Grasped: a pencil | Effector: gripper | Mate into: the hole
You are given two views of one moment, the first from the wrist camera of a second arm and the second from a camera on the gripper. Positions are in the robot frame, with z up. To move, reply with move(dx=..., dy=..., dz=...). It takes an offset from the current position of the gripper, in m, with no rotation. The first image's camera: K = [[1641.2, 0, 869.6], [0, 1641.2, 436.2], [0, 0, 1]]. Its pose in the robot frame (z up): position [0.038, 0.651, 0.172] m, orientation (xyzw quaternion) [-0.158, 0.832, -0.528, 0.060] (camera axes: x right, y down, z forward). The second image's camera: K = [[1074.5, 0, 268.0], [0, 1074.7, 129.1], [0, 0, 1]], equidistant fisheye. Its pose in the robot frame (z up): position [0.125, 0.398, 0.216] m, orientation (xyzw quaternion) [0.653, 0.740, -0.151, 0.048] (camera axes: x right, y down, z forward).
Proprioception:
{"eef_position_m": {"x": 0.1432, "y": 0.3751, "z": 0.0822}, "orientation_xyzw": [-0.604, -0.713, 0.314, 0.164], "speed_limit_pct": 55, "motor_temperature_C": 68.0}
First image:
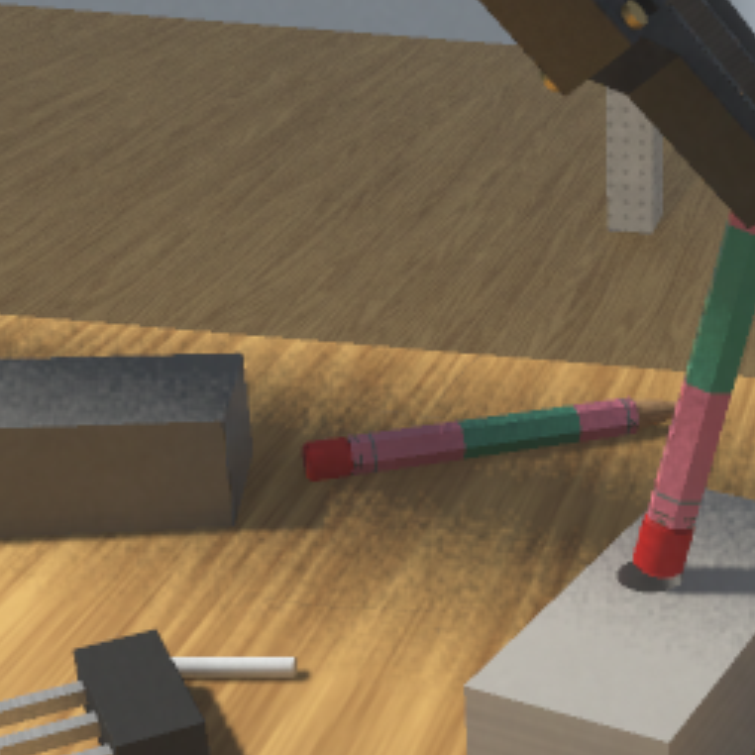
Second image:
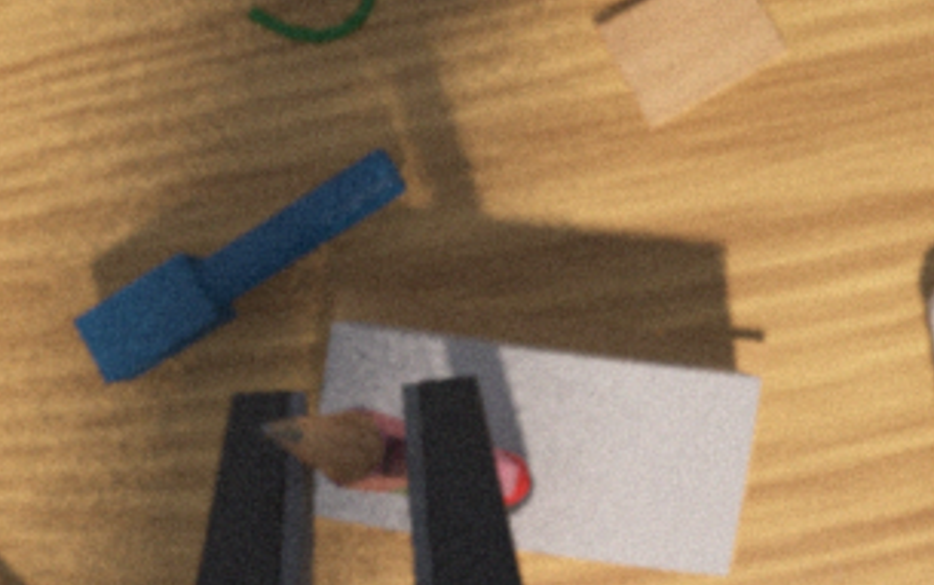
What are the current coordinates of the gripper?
{"x": 0.1432, "y": 0.3751, "z": 0.0822}
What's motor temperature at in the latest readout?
68.0 C
